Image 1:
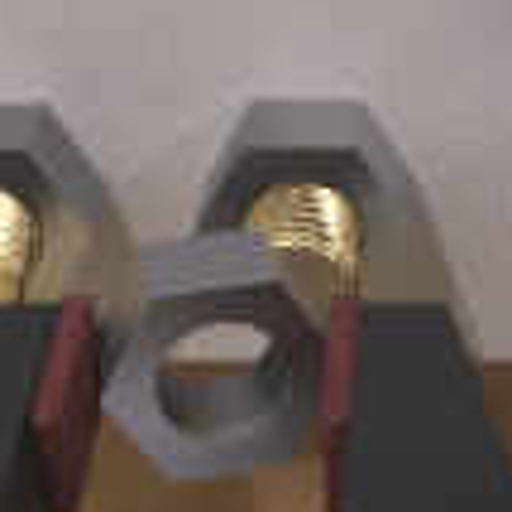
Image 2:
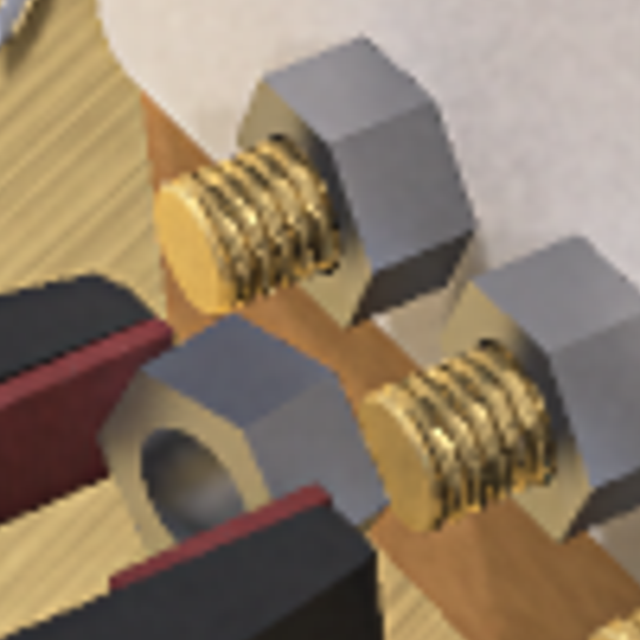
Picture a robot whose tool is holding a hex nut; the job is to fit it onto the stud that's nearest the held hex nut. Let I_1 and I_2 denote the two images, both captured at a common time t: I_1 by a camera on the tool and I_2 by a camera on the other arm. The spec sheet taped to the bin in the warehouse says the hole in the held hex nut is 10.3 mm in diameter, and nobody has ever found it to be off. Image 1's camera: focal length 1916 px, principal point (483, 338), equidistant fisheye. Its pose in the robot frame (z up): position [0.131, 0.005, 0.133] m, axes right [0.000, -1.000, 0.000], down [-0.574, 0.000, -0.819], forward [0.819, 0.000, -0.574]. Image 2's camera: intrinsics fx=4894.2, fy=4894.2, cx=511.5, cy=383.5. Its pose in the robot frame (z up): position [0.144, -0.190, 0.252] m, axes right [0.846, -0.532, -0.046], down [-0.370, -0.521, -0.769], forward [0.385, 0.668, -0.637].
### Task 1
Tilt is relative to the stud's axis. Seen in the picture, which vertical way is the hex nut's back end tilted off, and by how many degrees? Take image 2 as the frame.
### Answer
Down, 7.6°

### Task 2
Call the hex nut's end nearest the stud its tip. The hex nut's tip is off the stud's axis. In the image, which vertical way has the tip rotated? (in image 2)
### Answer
Up

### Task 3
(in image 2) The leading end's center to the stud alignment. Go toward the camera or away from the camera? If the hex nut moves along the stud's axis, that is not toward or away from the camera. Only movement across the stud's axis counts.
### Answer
Toward

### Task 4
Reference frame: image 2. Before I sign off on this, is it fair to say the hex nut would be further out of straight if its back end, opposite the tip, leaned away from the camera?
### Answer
No

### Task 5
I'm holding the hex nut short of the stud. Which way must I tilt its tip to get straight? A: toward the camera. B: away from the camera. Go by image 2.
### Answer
A
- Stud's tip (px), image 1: (294, 294)
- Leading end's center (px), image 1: (208, 325)
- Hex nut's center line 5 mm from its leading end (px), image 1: (217, 359)
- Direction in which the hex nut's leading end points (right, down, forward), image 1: [-0.25, -0.51, 0.82]
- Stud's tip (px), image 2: (394, 465)
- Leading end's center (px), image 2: (290, 438)
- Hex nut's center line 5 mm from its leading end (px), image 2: (235, 474)
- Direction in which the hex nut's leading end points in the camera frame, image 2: [0.69, -0.44, 0.58]
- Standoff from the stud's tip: 4.0 mm
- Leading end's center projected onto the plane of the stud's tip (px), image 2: (343, 415)
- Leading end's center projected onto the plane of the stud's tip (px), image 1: (214, 296)

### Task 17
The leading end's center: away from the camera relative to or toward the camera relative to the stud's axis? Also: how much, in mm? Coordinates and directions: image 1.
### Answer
Away, 1.6 mm
